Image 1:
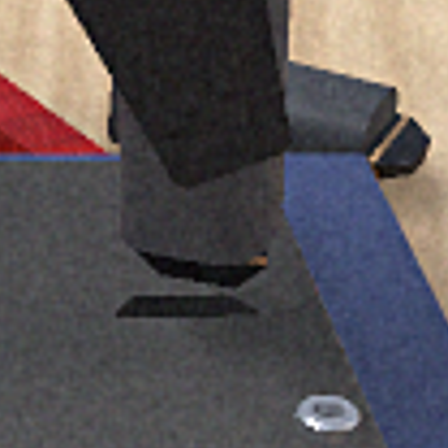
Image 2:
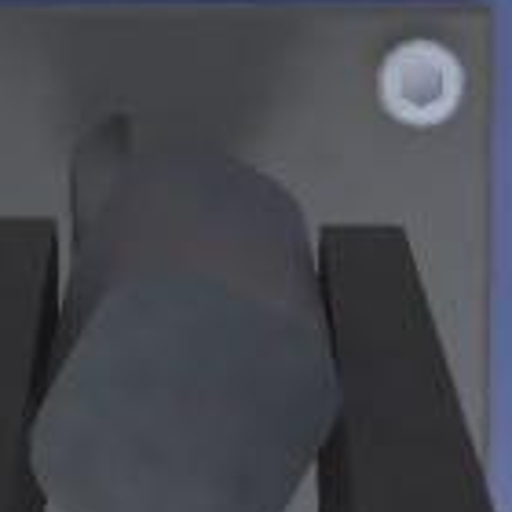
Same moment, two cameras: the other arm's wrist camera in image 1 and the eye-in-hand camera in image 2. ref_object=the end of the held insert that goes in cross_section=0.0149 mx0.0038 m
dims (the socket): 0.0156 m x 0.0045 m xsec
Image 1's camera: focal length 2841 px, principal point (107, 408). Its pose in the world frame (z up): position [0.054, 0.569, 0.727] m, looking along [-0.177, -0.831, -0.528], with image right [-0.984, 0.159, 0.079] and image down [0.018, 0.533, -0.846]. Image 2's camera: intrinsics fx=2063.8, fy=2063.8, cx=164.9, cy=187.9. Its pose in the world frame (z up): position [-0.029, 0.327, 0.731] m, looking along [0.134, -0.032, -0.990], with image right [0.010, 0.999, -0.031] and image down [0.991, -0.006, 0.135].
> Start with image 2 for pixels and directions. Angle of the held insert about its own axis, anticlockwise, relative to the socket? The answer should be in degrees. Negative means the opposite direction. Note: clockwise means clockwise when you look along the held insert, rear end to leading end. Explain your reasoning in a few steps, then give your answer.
Across its leading end, its midline runs from (175, 229) to (201, 243)
Matched to the socket, that would run from (173, 236) to (203, 236)
So it's rolled about 29° clockwise
=> -29

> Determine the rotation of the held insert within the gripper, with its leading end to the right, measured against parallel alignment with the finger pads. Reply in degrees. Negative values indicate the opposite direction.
0

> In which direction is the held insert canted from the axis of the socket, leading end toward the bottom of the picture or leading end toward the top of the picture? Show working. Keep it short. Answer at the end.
Leading end at (188, 236)
30 mm back along its center line: (185, 363)
If it were straight, that would be at (177, 319)
The difference has a component of 44.2 px toward the bottom of the picture
At about 17.32 px/mm, that's 44.2 / 17.32 = 2.6 mm
Its rear end leans asin(2.6 / 30) = 5° that way, so its leading end points toward the top of the picture
=> Up

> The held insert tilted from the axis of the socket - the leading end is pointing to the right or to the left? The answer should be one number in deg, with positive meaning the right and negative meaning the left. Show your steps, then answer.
Leading end at (188, 236)
30 mm back along its center line: (185, 363)
If it were straight, that would be at (177, 319)
The difference has a component of 7.6 px to the right
At about 17.66 px/mm, that's 7.6 / 17.66 = 0.4 mm
Its rear end leans asin(0.4 / 30) = 1° that way, so its leading end points to the left
=> -1

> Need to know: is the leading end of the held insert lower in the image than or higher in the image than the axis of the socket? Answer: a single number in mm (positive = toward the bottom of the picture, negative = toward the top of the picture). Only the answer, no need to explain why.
0.3

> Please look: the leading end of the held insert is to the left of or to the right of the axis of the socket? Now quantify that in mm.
Right, 6.7 mm

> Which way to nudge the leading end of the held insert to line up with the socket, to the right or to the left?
Left
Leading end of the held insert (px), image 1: (200, 277)
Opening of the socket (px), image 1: (185, 305)
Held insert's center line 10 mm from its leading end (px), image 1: (201, 189)
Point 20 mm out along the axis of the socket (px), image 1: (203, 133)
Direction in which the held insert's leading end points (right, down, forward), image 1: [0.00, 0.83, 0.55]
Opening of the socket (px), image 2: (100, 216)
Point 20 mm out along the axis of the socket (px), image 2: (81, 262)
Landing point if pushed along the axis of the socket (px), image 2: (190, 220)
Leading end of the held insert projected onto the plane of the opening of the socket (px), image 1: (193, 339)
